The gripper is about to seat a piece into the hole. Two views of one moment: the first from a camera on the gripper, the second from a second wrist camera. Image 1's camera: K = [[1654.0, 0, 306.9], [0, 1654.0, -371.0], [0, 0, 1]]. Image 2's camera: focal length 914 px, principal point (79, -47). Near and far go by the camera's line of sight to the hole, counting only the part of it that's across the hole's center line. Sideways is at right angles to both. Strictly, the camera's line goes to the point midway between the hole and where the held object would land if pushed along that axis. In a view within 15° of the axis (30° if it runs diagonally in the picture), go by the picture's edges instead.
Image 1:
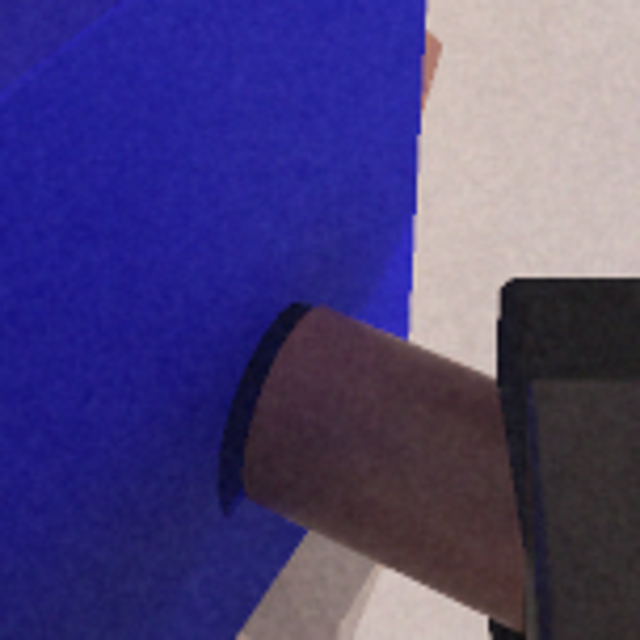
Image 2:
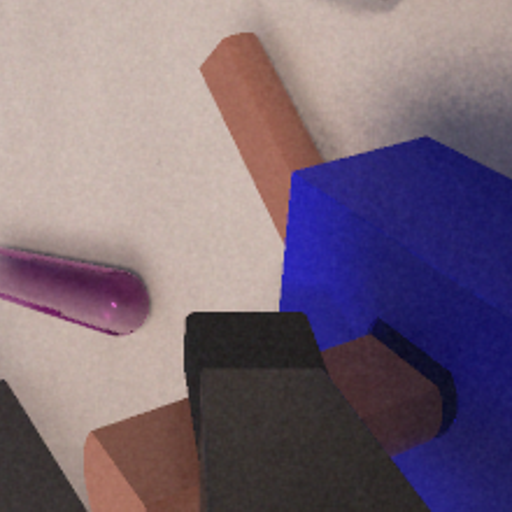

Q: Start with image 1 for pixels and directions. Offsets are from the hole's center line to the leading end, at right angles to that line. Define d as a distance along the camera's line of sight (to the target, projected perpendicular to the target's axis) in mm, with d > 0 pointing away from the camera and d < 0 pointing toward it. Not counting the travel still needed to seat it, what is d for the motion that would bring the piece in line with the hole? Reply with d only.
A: 0.8
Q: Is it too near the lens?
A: Yes
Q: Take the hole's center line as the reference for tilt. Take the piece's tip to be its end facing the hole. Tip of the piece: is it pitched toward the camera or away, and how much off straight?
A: Toward, 1.6°
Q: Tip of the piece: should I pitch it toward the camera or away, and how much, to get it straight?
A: Away, 1.6°
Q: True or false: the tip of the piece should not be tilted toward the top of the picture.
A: True
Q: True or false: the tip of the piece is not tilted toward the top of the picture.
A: False
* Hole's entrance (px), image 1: (271, 409)
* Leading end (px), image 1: (291, 403)
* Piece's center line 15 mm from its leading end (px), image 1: (498, 496)
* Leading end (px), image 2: (398, 385)
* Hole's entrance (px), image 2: (408, 374)
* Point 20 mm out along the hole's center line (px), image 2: (281, 429)
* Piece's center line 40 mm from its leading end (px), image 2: (117, 496)
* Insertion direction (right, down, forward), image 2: [0.88, -0.09, 0.46]
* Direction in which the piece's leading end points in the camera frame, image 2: [0.88, -0.06, 0.47]
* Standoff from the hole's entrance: 1.5 mm
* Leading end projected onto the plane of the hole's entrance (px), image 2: (407, 382)
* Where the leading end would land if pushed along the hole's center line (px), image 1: (272, 395)
